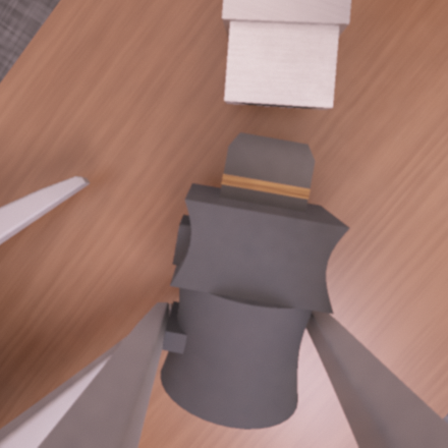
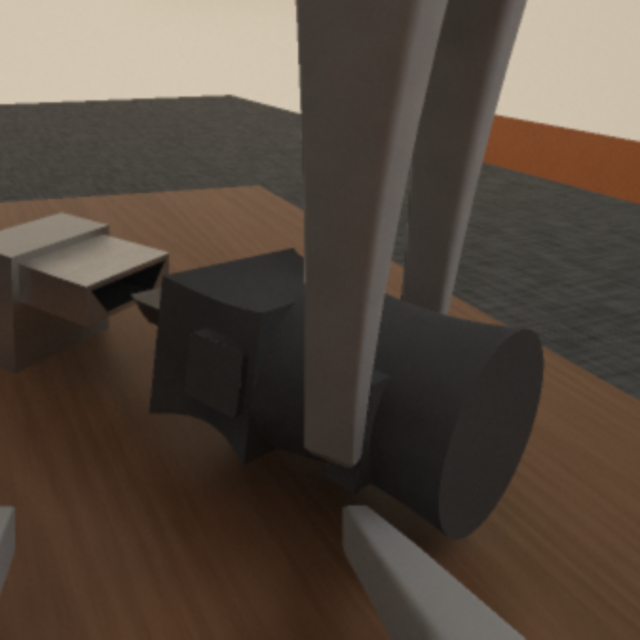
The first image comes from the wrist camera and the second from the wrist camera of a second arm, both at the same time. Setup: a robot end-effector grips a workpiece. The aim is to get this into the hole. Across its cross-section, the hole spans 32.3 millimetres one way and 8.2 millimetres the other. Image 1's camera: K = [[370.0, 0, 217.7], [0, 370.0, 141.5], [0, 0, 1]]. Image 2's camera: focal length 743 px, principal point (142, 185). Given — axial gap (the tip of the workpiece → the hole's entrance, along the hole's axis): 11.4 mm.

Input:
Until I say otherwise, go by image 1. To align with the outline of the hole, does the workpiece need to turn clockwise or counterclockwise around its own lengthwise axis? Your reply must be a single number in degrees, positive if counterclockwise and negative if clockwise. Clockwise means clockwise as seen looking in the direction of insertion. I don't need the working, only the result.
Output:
6
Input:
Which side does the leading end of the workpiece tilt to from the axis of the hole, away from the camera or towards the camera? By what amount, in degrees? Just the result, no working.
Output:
0°
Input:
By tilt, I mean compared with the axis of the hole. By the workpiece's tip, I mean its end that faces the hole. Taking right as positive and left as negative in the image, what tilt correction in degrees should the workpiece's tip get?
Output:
-6°
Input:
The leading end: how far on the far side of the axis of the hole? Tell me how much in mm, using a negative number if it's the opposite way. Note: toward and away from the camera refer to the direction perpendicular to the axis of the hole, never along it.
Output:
-0.4
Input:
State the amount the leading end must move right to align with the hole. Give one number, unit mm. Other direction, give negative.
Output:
0.4
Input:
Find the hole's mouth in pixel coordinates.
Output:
(276, 105)
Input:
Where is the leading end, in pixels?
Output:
(273, 138)
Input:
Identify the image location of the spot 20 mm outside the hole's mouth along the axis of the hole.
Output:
(272, 162)
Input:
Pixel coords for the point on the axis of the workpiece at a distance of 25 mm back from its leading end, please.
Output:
(260, 208)
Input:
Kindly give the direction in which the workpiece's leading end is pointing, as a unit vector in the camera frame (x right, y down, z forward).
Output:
[0.17, -0.98, -0.04]
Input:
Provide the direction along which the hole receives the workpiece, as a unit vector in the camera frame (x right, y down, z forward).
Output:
[0.07, -1.00, -0.02]
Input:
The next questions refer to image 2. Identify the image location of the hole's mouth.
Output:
(130, 287)
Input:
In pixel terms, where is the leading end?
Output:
(161, 297)
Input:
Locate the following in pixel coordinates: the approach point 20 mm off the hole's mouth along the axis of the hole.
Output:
(187, 306)
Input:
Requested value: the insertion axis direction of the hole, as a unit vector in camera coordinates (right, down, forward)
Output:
[-0.77, -0.16, 0.62]
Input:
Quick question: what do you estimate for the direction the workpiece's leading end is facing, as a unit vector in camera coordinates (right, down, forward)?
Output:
[-0.70, -0.19, 0.69]
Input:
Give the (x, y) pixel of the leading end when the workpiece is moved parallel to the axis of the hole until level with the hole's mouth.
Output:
(129, 287)
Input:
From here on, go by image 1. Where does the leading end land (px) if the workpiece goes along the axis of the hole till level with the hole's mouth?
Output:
(275, 105)
